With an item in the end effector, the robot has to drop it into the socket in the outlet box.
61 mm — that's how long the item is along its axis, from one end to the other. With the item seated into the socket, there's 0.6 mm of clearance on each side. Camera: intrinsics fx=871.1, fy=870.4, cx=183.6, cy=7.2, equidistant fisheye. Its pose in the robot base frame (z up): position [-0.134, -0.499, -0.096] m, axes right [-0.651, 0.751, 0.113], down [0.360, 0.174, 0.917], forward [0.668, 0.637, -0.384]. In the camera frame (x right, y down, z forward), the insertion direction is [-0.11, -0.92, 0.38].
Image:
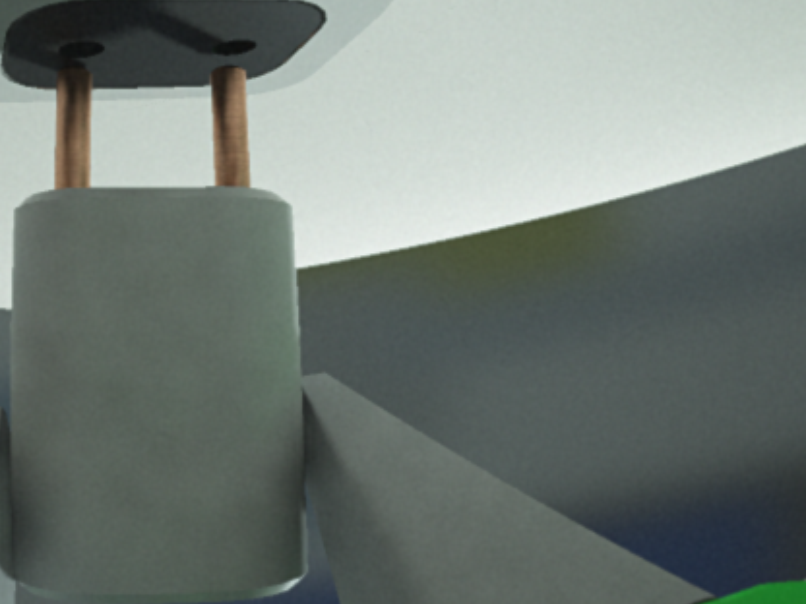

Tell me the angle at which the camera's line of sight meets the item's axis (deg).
69.6 degrees

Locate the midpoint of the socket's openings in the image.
[159, 49]

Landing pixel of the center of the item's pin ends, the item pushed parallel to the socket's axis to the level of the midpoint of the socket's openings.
[150, 61]

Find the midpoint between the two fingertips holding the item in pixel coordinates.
[153, 430]

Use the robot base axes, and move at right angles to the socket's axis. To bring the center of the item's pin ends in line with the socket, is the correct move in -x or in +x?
-x

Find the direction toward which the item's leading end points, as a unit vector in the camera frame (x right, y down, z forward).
[-0.02, -0.91, 0.41]

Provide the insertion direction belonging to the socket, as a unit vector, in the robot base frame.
[0.00, 0.00, -1.00]

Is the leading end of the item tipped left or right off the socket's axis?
Right

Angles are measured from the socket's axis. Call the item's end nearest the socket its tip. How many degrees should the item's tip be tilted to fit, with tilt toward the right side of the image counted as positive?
-5.2°

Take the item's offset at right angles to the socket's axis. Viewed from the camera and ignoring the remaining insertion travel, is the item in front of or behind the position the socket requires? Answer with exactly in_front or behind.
behind

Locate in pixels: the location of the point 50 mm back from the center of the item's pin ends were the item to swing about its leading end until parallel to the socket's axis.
[198, 482]

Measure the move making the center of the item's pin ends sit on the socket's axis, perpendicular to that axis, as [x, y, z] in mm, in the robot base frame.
[-4.0, -1.8, 0.0]

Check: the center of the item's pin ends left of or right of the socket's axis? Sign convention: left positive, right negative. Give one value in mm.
1

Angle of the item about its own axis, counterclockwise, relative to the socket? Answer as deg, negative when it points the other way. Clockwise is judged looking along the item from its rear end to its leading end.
12.4

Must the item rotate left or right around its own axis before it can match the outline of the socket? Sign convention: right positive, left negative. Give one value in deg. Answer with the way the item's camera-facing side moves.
12.4

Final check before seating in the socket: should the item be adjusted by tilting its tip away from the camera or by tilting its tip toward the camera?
It should be adjusted by tilting its tip 1.8° toward the camera.

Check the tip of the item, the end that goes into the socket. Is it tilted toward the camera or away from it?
Away from it

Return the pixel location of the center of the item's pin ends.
[151, 70]
